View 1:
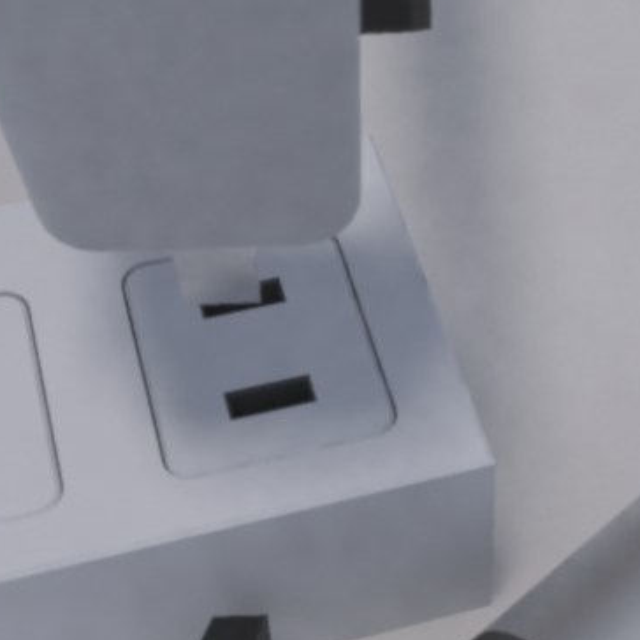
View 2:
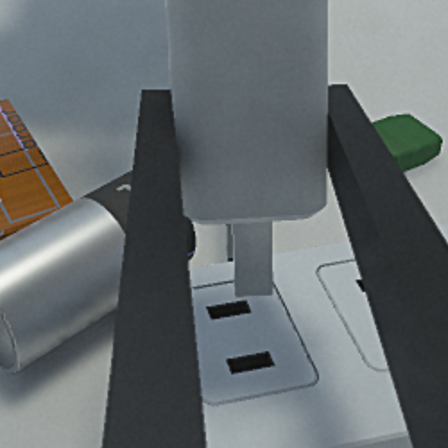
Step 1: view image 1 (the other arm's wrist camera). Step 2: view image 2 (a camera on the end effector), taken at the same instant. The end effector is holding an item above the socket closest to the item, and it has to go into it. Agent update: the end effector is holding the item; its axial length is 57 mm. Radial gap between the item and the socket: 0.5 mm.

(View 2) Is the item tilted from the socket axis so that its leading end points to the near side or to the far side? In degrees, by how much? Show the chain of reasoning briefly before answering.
If it were straight, the item would be seen about 45° from end-on
It's seen about 58° from end-on
Its top leans 58 - 45 = 13° to the far side, so its leading end points to the near side
Final answer: Near side, 13 degrees
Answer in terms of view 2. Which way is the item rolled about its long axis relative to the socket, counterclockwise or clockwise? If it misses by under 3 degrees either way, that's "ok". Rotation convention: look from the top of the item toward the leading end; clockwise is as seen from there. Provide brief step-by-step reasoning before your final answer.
Across its leading end, its midline runs from (230, 275) to (266, 273)
Matched to the socket, that would run from (231, 277) to (265, 271)
So it's rolled about 11° clockwise
Final answer: Clockwise
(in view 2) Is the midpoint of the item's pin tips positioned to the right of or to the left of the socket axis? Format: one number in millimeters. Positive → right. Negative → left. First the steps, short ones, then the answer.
Leading end at (248, 274), socket at (239, 335)
Gap along the axis ≈ 15.3 mm
Pushed straight in, it lands at (244, 334)
Its miss has a component of 5.4 px right
Scale that way ≈ 5.46 px/mm
Offset = 5.4 / 5.46 = 1.0 mm
Final answer: 1.0
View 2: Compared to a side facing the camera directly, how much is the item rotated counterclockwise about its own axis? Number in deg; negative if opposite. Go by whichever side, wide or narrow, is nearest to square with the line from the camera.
7
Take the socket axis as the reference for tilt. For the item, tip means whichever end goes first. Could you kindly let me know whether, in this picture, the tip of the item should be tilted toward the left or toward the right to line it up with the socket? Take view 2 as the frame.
The tip should be tilted toward the left.
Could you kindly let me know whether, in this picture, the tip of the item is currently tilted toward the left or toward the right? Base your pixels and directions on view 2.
The tip is tilted toward the right.
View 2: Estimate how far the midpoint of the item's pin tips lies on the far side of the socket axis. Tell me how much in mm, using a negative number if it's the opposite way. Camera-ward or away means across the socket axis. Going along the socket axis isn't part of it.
0.4
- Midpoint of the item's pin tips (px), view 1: (220, 231)
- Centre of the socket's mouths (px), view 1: (255, 346)
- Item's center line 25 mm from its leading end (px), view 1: (184, 36)
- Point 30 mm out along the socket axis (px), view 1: (206, 89)
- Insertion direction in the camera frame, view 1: [-0.03, 0.50, 0.86]
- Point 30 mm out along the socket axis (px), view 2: (247, 212)
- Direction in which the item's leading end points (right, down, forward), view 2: [0.07, 0.94, 0.33]
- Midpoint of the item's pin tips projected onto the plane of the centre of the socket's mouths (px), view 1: (244, 349)
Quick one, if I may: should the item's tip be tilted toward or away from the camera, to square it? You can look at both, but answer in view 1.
Toward
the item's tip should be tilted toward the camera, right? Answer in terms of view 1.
yes
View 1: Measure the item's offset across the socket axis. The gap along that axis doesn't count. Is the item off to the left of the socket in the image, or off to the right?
It's off to the left.
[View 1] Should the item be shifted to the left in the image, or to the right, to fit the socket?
It should be shifted to the right.
